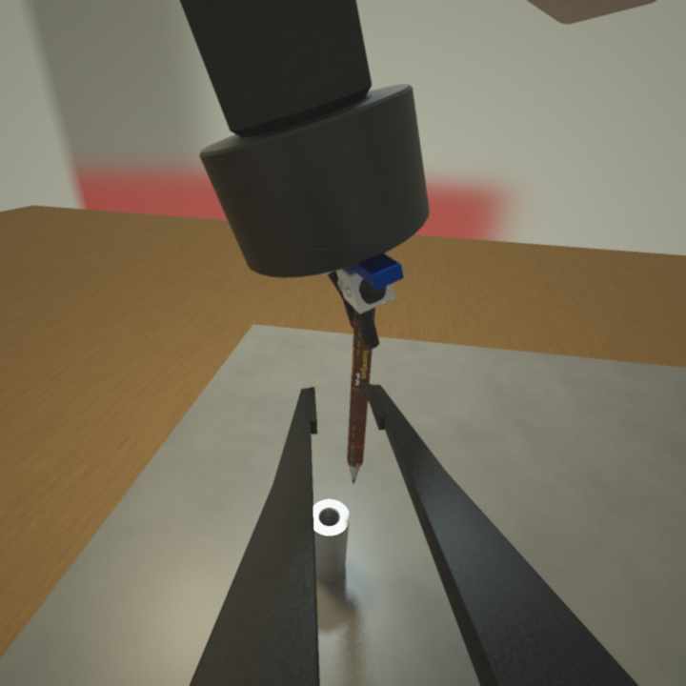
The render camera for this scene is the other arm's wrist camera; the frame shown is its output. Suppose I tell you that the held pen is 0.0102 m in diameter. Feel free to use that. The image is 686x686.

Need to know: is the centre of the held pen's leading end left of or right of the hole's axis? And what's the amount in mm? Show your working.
Lower end at (353, 483), hole at (329, 516)
Gap along the axis ≈ 11.4 mm
Pushed straight in, it lands at (352, 495)
Its miss has a component of 21.6 px right
Scale that way ≈ 1.58 px/mm
Offset = 21.6 / 1.58 = 13.7 mm
Final answer: 13.7 mm right
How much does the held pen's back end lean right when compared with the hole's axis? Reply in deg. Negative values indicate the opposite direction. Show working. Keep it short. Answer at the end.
Lower end at (353, 483)
50 mm back along its center line: (357, 422)
If it were straight, that would be at (358, 422)
The difference has a component of 1.3 px left
At about 1.74 px/mm, that's 1.3 / 1.74 = 0.7 mm
Its back end leans asin(0.7 / 50) = 1° that way, so its lower end points right
Final answer: -1
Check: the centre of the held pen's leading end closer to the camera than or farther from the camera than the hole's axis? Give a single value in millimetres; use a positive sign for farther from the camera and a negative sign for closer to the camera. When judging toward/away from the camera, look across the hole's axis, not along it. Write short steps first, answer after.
Lower end at (353, 483), hole at (329, 516)
Gap along the axis ≈ 11.4 mm
Pushed straight in, it lands at (352, 495)
Its miss has a component of 22.8 px farther from the camera
Scale that way ≈ 1.34 px/mm
Offset = 22.8 / 1.34 = 17.0 mm
Final answer: 17.0
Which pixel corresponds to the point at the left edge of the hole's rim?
(319, 515)
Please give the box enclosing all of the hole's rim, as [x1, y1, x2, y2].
[319, 508, 339, 525]
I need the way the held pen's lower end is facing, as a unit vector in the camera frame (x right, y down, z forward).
[-0.03, 0.88, 0.48]
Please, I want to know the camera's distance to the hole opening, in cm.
26.1 cm
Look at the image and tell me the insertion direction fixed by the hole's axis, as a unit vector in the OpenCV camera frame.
[-0.05, 0.88, 0.48]
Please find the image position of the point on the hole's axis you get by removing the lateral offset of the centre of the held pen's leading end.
(329, 504)
